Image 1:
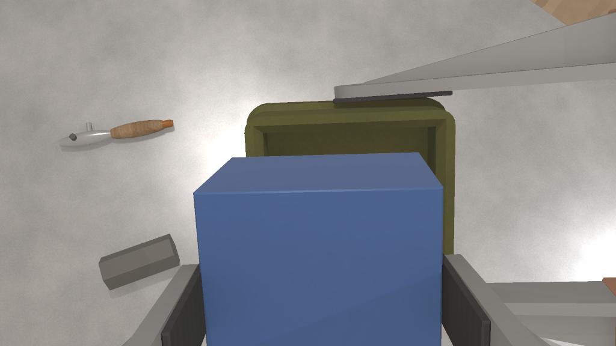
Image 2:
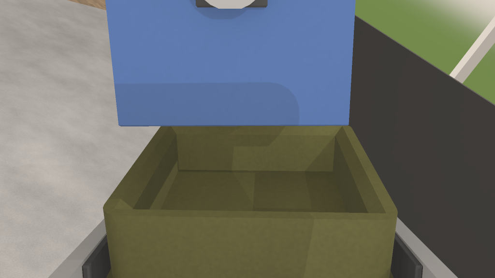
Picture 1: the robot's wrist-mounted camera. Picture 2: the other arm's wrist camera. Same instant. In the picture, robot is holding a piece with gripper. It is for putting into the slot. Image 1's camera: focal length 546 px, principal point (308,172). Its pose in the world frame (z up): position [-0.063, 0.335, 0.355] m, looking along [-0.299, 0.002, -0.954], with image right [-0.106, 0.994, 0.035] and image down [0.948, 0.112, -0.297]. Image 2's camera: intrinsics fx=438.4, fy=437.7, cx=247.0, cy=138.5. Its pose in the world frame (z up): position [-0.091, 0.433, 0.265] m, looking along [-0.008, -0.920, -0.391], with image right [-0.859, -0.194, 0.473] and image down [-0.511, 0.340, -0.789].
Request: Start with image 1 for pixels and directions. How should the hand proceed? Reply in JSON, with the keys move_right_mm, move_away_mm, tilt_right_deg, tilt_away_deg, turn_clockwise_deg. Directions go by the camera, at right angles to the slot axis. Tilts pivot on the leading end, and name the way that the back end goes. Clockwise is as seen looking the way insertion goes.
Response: {"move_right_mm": 6.5, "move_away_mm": -2.5, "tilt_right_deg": 3, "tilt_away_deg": 0, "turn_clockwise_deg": 0}
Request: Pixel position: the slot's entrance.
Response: (351,215)
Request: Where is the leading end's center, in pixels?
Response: (327,242)
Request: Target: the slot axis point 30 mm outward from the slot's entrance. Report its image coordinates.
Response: (360,259)
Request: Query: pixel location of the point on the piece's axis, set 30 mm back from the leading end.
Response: (320,301)
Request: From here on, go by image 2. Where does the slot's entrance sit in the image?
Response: (252,158)
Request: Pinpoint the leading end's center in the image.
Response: (239,101)
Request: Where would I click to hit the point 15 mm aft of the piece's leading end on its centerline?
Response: (237,32)
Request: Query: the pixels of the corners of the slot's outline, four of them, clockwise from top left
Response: (176,127), (335,128), (371,207), (128,203)
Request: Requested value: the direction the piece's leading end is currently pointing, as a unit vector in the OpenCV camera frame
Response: [0.02, 0.95, 0.30]
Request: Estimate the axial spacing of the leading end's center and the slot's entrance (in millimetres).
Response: 11 mm
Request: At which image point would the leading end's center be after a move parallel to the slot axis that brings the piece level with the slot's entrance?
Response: (240,147)
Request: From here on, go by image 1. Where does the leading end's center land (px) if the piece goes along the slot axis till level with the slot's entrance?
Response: (326,228)
